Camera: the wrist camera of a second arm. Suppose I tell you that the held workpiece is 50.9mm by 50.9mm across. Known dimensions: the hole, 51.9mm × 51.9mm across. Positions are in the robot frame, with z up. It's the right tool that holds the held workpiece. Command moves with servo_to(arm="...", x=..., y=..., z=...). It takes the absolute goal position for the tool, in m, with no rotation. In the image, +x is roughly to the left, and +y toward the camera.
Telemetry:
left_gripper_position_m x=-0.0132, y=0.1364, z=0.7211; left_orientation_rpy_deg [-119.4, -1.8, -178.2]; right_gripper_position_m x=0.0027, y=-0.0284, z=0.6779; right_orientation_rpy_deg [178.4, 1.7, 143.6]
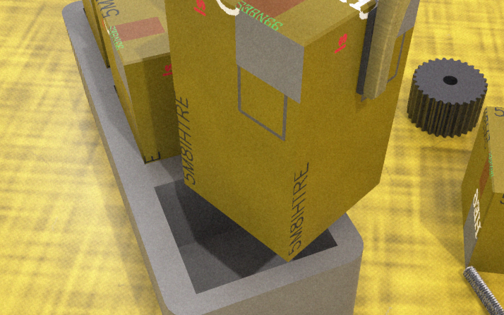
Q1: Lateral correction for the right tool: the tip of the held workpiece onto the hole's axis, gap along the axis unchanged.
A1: servo_to(arm="right", x=0.0168, y=-0.0170, z=0.6779)
